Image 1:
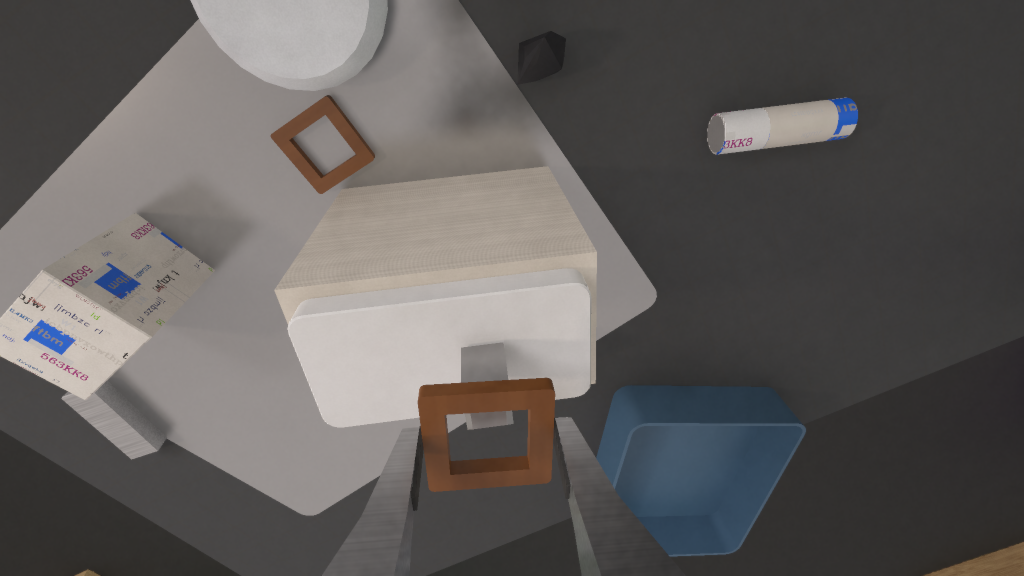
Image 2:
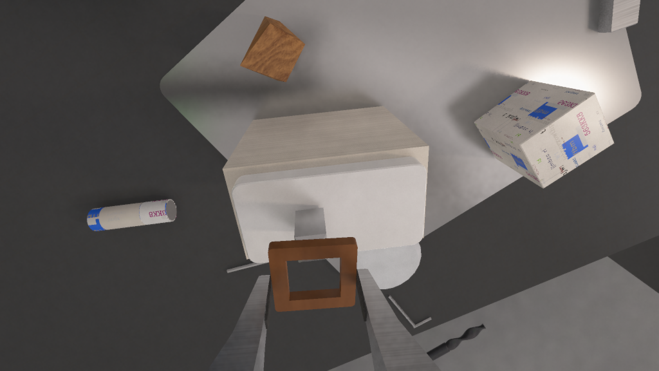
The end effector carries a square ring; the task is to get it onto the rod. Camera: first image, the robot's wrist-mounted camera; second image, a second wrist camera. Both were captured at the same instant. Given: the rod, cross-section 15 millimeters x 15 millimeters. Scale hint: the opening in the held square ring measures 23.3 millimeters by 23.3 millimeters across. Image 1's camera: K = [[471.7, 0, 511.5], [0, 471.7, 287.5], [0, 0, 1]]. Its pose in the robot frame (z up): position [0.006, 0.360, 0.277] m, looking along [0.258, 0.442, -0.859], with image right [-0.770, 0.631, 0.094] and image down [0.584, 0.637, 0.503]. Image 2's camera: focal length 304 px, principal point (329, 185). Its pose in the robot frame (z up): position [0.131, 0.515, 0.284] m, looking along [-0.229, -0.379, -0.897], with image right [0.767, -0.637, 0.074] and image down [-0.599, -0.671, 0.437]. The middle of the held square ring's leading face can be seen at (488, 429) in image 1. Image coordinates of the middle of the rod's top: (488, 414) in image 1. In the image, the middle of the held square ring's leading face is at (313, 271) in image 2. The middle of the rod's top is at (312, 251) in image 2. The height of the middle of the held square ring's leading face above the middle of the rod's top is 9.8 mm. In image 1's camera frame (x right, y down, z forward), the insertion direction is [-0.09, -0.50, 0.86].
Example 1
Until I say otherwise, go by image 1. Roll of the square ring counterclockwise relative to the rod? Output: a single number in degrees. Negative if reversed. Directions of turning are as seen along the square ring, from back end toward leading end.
-5

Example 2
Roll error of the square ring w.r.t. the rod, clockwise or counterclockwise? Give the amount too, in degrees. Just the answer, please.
5 degrees clockwise

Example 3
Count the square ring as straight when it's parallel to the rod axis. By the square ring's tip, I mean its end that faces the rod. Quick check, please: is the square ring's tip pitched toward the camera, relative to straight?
No

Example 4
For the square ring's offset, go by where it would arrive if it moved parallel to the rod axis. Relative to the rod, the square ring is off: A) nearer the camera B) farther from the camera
A

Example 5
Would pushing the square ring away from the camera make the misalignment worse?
No
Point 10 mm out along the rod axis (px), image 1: (490, 439)
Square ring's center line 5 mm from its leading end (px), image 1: (488, 442)
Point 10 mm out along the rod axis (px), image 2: (312, 265)
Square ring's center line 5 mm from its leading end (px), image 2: (314, 279)
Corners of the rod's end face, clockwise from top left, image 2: (298, 242), (322, 240), (324, 258), (302, 261)
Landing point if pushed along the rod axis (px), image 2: (313, 257)
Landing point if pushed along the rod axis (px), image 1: (486, 405)

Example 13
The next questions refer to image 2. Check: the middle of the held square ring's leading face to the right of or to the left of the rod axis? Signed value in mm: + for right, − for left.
0

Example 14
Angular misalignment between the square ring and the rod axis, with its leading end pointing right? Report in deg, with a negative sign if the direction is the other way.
-1
